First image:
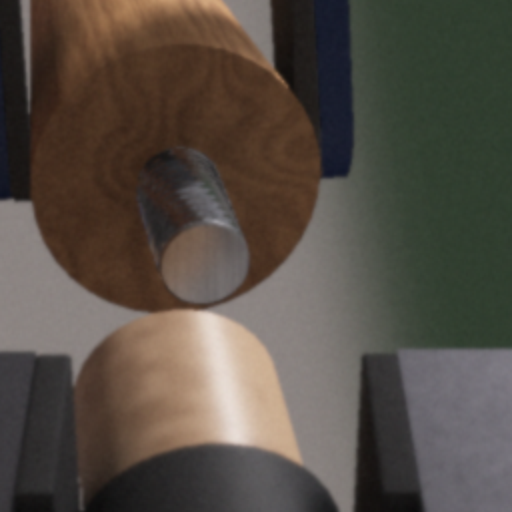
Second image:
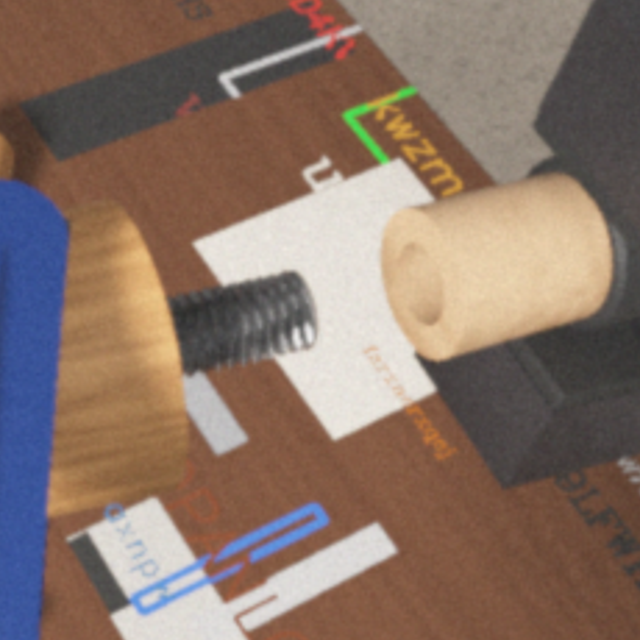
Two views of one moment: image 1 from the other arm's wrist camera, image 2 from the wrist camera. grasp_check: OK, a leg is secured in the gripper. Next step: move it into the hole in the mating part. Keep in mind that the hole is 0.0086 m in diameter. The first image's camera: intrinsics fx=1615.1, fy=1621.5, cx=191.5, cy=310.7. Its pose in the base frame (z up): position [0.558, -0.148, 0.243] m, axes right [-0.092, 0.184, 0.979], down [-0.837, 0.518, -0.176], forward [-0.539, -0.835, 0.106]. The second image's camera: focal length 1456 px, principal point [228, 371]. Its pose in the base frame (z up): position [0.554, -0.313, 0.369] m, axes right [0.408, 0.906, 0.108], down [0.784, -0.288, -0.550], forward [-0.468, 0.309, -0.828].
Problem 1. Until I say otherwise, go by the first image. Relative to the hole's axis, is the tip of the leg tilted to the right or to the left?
Right

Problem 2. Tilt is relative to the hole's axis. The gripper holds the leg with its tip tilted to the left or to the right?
The tip is tilted to the right.

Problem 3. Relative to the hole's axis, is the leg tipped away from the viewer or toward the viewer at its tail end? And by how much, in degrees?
Away, 3 degrees

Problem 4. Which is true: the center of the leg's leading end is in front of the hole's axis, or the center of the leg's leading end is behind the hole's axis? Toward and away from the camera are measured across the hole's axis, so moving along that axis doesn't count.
In front
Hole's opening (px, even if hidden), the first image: [175, 398]
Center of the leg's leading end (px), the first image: [204, 264]
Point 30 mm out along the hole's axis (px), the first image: [139, 209]
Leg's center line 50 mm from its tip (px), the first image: [135, 63]
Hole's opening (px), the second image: [420, 284]
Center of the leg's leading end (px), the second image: [302, 309]
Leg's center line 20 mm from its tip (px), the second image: [99, 355]
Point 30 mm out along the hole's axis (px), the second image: [147, 358]
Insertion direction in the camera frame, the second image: [0.90, -0.25, 0.36]
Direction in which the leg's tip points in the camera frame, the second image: [0.93, -0.22, 0.31]
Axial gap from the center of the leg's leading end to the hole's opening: 15.6 mm
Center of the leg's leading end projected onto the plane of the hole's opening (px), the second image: [441, 271]
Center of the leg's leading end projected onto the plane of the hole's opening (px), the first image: [230, 369]

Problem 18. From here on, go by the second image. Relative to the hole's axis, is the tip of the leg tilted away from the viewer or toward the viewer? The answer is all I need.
Toward

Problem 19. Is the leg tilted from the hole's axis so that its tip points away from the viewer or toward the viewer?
Toward

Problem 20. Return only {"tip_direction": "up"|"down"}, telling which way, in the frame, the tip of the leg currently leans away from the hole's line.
{"tip_direction": "down"}
